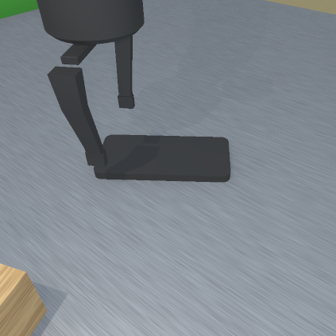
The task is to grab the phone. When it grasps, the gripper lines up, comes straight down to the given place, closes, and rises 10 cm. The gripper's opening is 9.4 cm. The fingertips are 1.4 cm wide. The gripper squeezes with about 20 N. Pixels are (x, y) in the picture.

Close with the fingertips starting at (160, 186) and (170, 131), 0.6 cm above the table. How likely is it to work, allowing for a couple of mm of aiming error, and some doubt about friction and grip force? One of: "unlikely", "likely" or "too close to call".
too close to call
